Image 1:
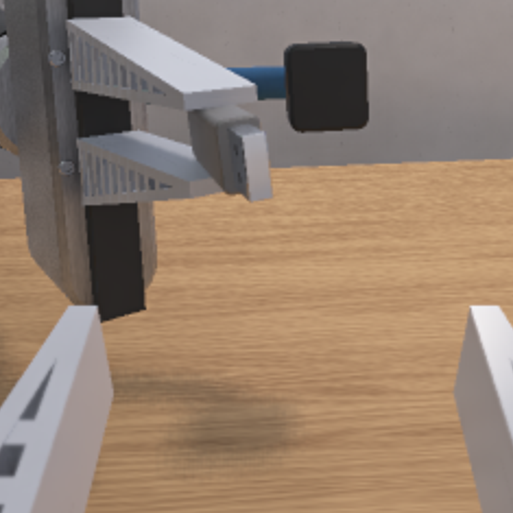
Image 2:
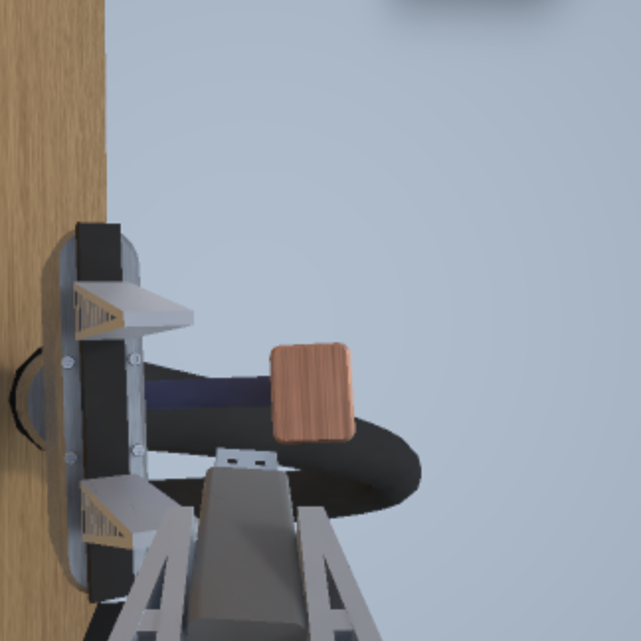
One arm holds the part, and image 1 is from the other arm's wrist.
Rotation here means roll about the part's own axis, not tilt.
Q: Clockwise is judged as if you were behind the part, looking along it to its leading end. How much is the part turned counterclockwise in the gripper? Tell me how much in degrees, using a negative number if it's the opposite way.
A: -4

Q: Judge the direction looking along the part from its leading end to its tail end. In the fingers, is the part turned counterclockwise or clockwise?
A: Counterclockwise
